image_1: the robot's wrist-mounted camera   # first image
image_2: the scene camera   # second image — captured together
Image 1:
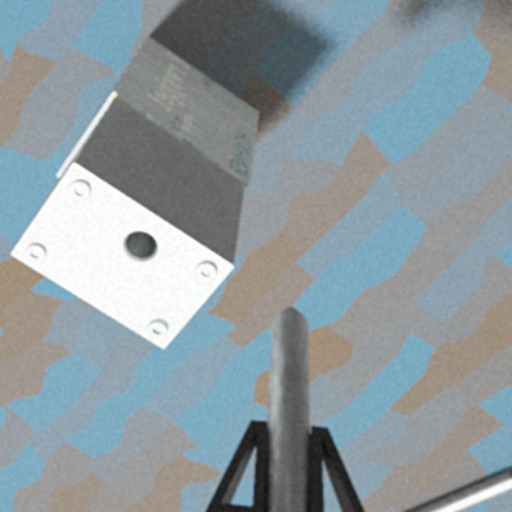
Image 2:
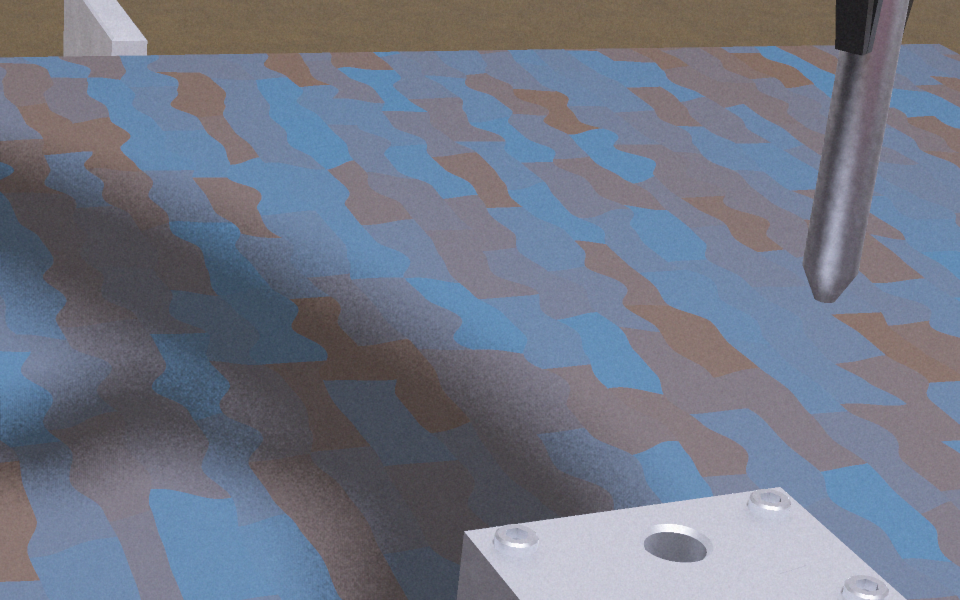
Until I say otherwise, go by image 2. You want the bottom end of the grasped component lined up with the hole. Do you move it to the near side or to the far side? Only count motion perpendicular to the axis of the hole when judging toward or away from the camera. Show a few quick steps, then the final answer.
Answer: Image 2: tip at (824, 298), hole at (676, 542)
Image 1: tip at (290, 312), hole at (140, 246)
Let g be the gap along the axis, d the offset away from image 2's camera, and s the offset to the right in image 2
s ≈ 15.6 mm
In image 2 it looks 40.9 mm out along the axis: 0.87 g + 0.49 d - 0.02 s = 40.9
In image 1 it looks 3.2 mm out along the axis: 0.54 g - 0.53 d + 0.66 s = 3.2
Solving: g = 25.3 mm, d = 39.2 mm
Final answer: Near side

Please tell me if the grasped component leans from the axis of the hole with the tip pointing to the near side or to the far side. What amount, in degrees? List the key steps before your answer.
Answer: If it were straight, the grasped component would be seen about 68° from end-on
It's seen about 68° from end-on
Its back end leans 68 - 68 = 0°
Final answer: 0°
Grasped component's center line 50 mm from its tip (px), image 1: (287, 467)
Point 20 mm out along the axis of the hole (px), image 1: (126, 286)
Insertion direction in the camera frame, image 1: [0.11, -0.40, 0.91]
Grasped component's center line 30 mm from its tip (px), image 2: (858, 114)
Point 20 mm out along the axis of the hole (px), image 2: (695, 418)
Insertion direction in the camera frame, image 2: [-0.10, 0.91, 0.40]
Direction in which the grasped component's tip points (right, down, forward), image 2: [-0.10, 0.91, 0.40]
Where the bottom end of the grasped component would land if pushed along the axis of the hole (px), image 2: (798, 442)
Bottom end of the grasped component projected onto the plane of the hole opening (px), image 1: (291, 258)

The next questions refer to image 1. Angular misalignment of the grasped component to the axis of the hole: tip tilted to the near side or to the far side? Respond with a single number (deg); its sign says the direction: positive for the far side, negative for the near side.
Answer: 0
